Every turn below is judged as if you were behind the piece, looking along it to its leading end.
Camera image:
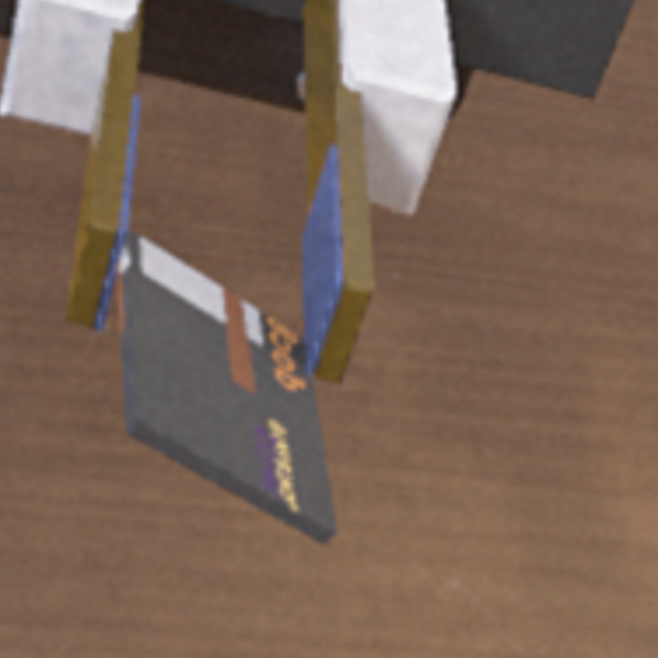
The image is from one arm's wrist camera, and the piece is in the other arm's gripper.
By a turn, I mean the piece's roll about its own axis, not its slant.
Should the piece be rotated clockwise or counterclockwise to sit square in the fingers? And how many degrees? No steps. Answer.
23 degrees clockwise
